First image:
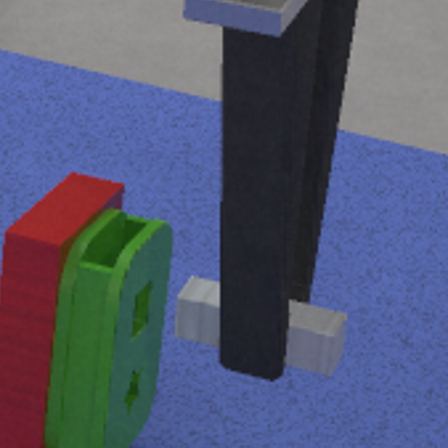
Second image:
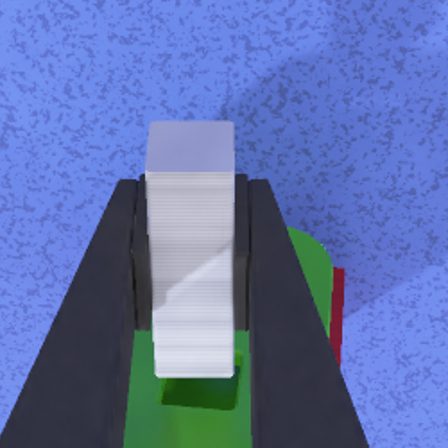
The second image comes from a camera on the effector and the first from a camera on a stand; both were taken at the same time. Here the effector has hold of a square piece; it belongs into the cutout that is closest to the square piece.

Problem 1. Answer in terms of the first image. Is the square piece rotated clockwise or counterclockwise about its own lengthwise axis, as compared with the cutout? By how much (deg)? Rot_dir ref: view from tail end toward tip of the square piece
counterclockwise, 7°
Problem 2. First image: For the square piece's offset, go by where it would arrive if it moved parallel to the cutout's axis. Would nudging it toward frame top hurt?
Yes
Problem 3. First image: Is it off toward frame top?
Yes
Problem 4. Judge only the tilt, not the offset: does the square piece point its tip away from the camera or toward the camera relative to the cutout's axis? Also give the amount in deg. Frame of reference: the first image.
0°
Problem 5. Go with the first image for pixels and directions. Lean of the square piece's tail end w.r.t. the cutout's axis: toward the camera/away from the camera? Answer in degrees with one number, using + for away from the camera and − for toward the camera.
0
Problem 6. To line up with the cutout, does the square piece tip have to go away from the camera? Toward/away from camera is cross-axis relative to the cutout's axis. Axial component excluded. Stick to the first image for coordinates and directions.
yes
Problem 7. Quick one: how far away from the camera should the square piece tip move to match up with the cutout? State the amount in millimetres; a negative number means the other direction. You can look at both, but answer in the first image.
1
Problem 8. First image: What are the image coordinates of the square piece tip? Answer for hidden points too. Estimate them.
(183,306)
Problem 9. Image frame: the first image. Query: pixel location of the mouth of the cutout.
(141,310)
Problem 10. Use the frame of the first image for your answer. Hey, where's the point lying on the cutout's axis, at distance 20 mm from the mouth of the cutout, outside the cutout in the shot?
(223,331)
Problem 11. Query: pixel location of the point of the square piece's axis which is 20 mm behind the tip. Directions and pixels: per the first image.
(266,326)
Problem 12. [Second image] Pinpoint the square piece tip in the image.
(195,348)
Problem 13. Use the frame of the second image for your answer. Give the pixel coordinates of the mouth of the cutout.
(201,376)
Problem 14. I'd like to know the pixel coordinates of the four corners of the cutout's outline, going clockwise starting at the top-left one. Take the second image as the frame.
(170,345), (242,351), (234,408), (157,401)
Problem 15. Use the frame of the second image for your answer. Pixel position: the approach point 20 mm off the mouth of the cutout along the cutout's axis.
(199,279)
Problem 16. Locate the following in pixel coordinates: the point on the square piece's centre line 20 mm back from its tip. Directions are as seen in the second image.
(193,244)
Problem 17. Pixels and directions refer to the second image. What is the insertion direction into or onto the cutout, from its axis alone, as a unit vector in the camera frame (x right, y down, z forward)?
[0.00, 0.84, 0.54]
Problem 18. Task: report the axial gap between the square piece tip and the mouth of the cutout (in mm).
10 mm
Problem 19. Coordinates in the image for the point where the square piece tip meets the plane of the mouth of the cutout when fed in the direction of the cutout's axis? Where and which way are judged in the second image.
(196,394)
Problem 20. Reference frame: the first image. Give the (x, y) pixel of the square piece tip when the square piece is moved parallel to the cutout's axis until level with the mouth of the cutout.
(143,296)
